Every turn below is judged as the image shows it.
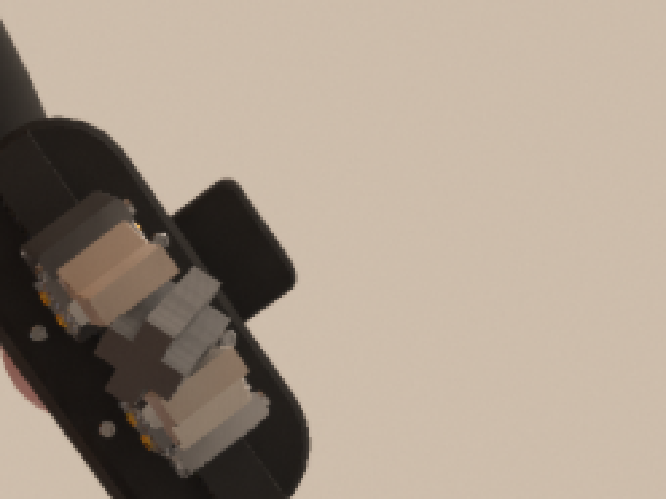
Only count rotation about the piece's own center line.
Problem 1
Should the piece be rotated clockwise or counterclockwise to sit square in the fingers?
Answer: clockwise
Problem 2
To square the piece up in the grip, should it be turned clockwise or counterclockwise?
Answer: clockwise
